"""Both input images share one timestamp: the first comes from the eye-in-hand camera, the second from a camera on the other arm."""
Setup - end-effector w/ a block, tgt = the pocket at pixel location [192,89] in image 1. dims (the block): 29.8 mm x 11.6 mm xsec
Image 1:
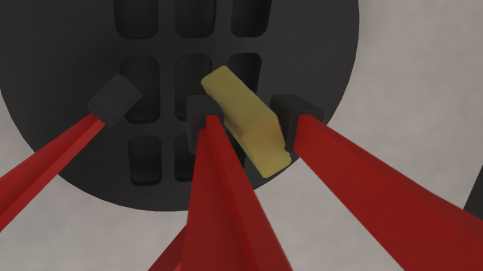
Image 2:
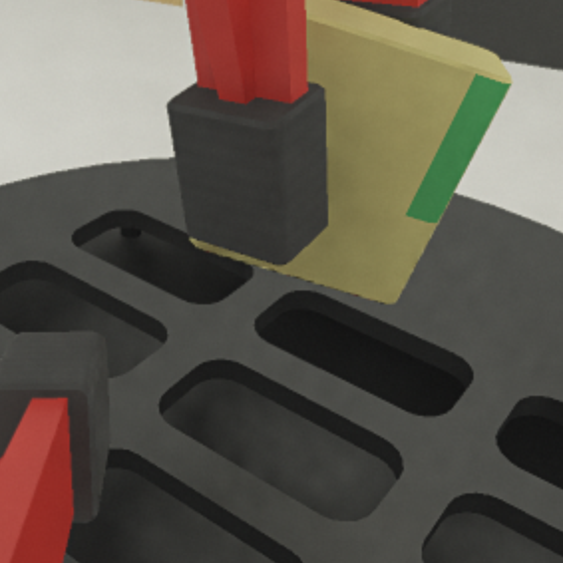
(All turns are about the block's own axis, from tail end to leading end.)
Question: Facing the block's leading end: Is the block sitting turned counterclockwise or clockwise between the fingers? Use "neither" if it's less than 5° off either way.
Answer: Clockwise
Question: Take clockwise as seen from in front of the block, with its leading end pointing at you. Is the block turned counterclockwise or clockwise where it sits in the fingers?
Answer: Clockwise
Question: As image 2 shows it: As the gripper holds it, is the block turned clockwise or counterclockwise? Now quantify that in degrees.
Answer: 29° counterclockwise
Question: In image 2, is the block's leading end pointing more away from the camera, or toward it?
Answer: Away
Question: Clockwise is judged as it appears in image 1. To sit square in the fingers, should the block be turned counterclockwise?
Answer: No
